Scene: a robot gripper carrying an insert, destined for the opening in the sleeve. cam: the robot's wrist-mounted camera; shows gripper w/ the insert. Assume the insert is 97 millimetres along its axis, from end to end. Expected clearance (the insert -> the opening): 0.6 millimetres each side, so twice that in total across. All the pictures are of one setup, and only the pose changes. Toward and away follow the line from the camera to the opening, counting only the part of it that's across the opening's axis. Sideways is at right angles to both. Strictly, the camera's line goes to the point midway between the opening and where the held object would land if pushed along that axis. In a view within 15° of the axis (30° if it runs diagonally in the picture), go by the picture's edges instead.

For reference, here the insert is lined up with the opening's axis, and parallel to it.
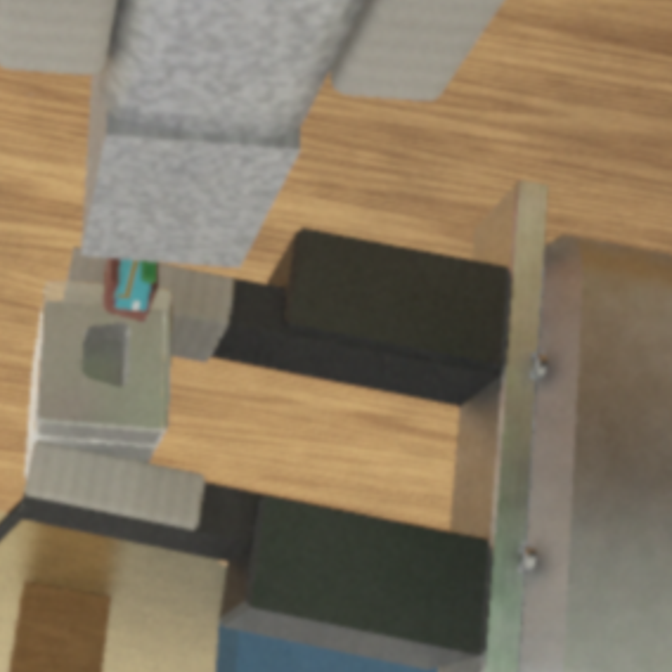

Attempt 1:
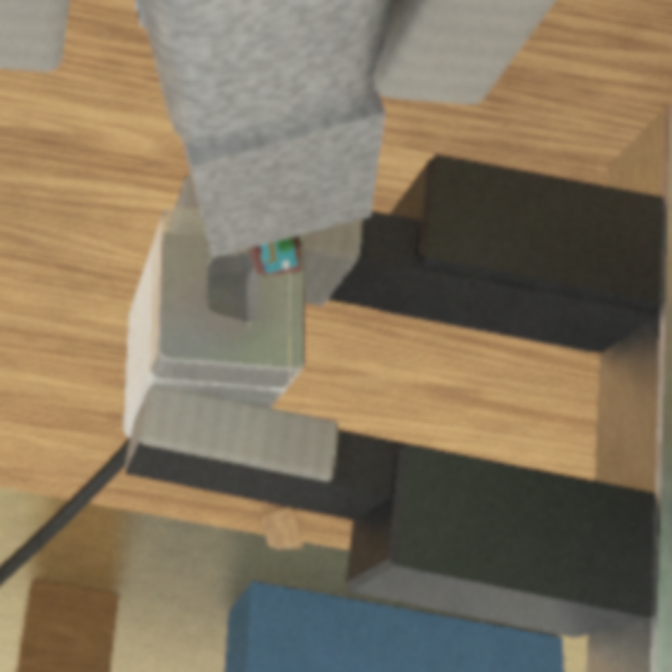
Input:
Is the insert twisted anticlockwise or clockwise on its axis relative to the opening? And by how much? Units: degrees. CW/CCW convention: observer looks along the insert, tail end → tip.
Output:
15 degrees anticlockwise

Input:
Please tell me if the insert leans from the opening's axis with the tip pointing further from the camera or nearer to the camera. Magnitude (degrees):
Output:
12 degrees further

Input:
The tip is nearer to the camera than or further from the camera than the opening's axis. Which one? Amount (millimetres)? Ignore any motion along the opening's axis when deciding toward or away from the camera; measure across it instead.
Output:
4 mm further

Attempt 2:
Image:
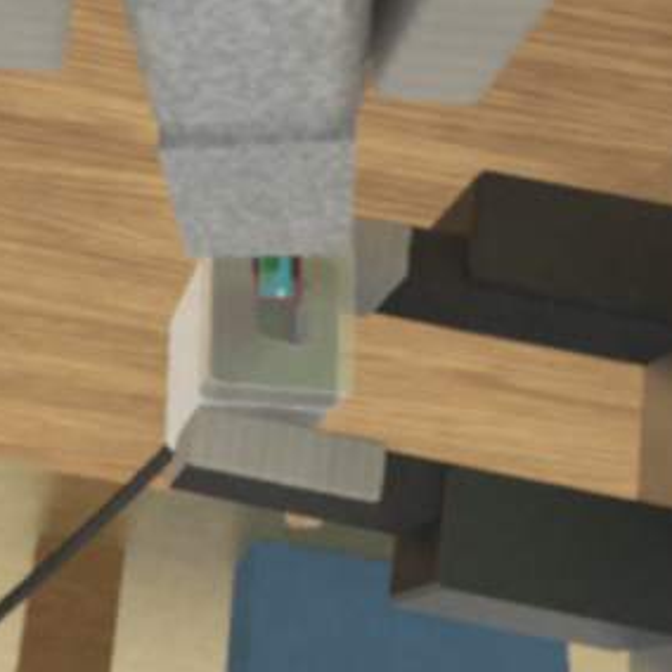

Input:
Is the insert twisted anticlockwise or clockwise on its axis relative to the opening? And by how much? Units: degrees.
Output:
0 degrees

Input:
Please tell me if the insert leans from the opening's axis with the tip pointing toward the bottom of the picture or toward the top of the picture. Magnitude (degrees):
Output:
1 degree down

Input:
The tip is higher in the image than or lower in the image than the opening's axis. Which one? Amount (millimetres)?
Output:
2 mm higher

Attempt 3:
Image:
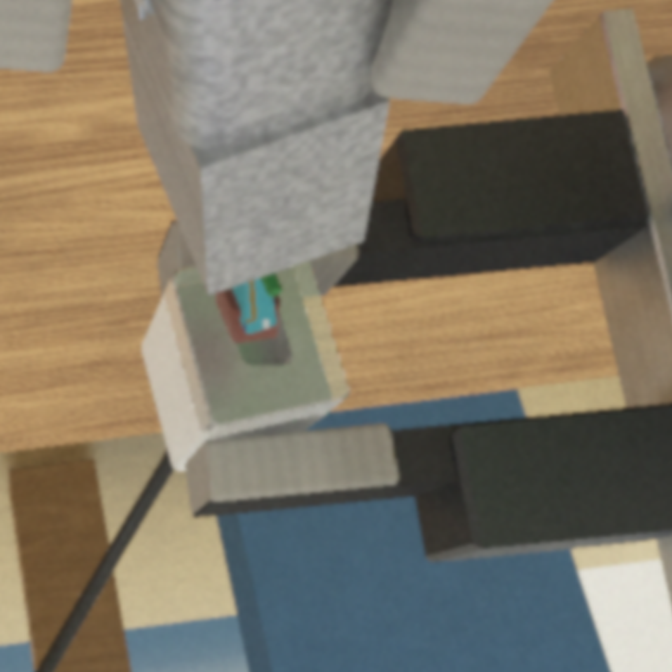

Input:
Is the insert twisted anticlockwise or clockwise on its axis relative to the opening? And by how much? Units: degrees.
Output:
4 degrees anticlockwise

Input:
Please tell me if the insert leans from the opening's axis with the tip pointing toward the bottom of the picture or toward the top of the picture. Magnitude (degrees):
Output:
9 degrees down

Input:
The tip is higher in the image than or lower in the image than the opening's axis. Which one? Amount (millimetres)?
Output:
1 mm lower

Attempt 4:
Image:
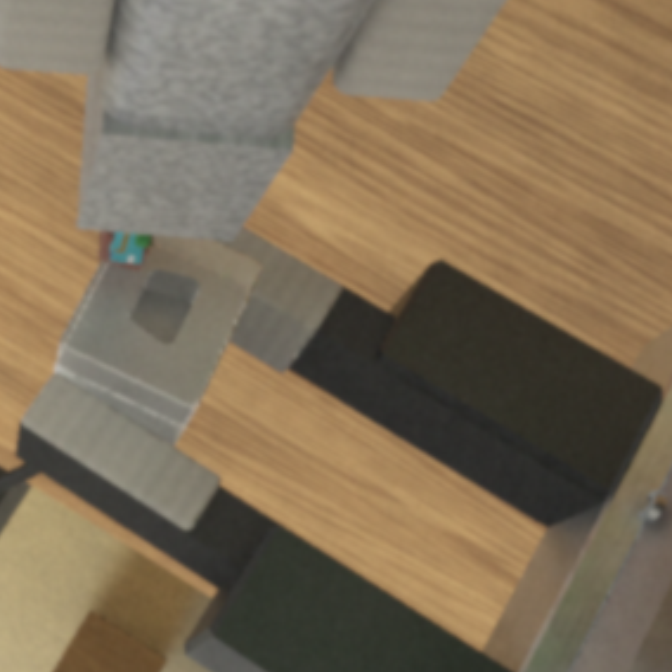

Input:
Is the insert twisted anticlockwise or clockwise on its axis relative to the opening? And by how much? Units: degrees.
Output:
22 degrees anticlockwise

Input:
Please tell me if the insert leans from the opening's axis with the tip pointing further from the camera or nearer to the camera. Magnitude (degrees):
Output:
6 degrees further

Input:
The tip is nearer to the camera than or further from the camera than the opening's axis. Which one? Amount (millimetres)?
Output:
8 mm further

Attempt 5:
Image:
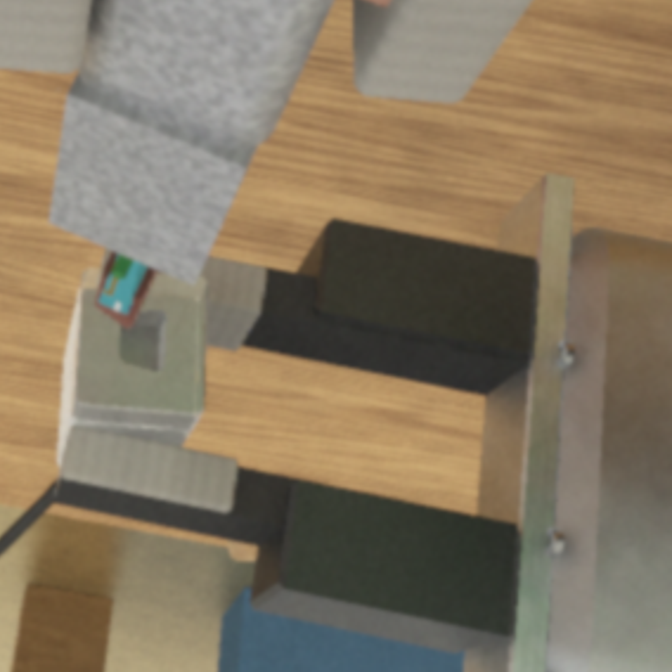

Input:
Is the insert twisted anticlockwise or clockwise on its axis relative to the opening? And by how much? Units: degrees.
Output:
21 degrees clockwise

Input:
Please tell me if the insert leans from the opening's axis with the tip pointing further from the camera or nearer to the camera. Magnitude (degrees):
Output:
0 degrees

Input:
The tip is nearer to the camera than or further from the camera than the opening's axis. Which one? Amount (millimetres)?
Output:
6 mm nearer
